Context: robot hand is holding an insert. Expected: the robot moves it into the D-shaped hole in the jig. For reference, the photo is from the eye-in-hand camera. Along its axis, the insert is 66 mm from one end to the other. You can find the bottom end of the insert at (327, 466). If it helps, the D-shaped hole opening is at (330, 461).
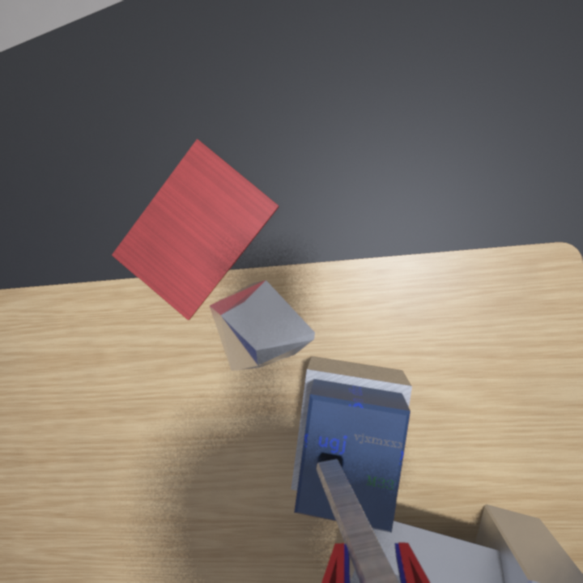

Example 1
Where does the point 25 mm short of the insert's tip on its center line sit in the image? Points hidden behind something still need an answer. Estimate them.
(344, 503)
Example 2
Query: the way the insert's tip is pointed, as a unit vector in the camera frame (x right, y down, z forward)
[-0.14, -0.10, 0.98]
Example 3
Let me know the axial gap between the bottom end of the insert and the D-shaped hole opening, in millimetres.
6
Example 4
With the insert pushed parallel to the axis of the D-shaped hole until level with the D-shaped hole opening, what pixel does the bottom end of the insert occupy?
(328, 459)
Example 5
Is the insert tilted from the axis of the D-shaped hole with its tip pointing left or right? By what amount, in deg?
16 degrees left
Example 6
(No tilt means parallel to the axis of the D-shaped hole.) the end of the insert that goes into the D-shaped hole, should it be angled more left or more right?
right
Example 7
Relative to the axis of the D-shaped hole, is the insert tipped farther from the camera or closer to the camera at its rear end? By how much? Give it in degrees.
1 degree farther
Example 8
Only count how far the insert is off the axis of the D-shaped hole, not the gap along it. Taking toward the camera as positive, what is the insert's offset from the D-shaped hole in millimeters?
1 mm
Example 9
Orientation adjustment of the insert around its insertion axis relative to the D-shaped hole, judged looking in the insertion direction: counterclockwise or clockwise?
clockwise
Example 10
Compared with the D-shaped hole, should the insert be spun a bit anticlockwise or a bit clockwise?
clockwise
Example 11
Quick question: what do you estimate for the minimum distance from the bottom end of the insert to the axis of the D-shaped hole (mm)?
1
